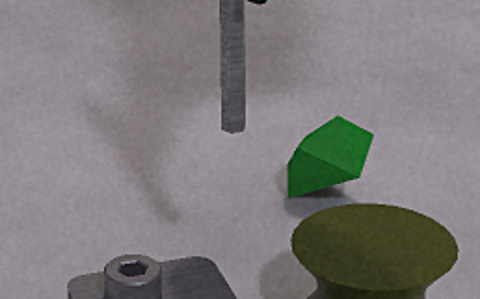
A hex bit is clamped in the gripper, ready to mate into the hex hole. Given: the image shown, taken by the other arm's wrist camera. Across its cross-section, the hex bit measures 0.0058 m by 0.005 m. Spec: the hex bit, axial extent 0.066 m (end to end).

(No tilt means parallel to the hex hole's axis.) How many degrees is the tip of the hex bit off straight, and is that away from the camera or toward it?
5°, toward the camera

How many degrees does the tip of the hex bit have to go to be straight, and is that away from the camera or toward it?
5°, away from the camera

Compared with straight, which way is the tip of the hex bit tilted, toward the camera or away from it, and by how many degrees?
Toward the camera, 5°

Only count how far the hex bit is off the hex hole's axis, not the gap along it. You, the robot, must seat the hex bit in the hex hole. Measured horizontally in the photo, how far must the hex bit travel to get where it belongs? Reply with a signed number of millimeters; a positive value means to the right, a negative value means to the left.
-22 mm

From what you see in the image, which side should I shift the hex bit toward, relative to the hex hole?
The left

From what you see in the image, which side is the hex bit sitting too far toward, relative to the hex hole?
The right

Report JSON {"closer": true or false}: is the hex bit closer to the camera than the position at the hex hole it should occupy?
{"closer": false}
